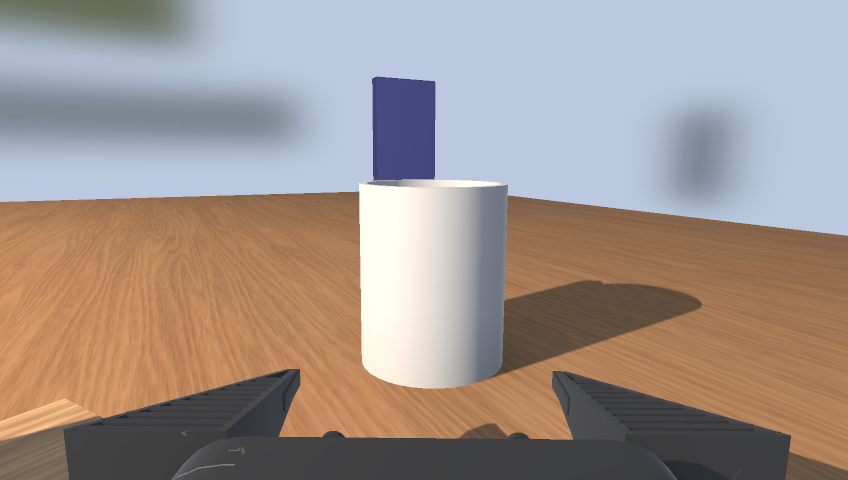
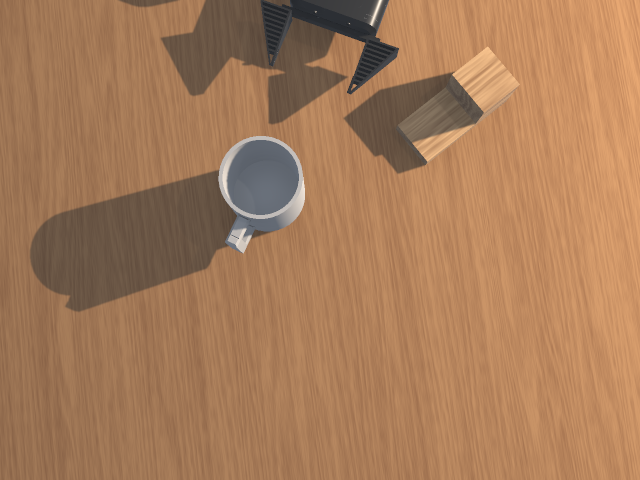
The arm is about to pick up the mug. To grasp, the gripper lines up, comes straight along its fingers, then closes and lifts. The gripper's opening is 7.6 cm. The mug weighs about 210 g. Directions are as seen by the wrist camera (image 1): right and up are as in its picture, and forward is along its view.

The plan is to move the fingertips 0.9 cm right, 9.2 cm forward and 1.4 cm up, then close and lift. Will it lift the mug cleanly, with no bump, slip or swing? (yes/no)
no

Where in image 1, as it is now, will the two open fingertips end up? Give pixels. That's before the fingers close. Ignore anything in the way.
[365, 296] and [523, 297]
